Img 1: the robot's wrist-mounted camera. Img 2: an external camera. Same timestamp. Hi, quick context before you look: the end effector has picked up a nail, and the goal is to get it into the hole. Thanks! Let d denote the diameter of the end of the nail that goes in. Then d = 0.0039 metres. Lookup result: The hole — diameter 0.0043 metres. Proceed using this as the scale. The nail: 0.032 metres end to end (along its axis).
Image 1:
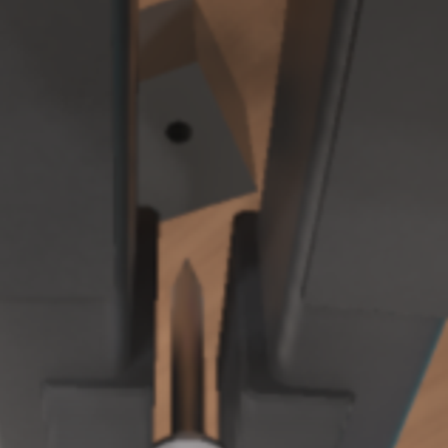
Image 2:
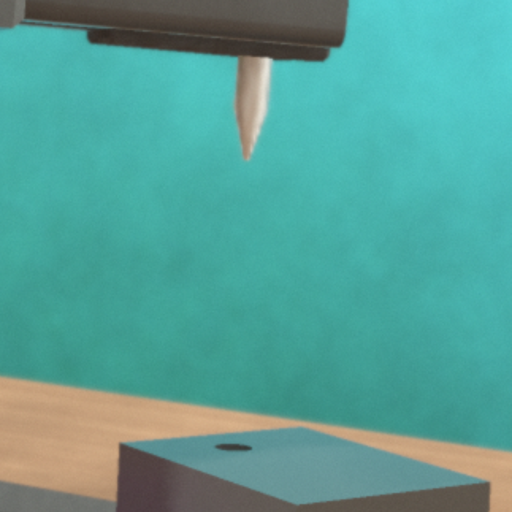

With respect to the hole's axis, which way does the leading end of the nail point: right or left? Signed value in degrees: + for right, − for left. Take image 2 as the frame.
-2.2
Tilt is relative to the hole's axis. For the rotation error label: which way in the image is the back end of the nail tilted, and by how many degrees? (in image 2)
Right, 2.2°
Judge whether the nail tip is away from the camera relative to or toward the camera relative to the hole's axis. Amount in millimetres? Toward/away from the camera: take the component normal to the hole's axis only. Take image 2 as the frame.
Away, 1 mm
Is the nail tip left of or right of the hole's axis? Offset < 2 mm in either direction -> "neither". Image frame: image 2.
neither
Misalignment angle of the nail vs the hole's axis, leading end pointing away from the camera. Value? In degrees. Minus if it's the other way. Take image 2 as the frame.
0.1
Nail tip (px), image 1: [186, 260]
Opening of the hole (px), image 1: [179, 132]
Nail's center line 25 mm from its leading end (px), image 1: [187, 411]
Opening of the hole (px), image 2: [233, 447]
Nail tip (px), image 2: [246, 160]
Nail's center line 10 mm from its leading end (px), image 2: [254, 71]
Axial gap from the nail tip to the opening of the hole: 32 mm
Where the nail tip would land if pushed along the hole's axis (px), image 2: [232, 446]
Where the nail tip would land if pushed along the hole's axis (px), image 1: [183, 132]
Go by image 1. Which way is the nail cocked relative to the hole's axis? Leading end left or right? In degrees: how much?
Right, 0.6°
